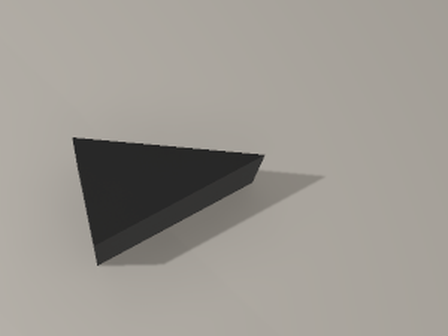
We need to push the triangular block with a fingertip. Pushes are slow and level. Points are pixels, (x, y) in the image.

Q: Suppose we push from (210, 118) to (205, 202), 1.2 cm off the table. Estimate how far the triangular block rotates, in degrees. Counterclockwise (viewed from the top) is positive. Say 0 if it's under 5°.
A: -44
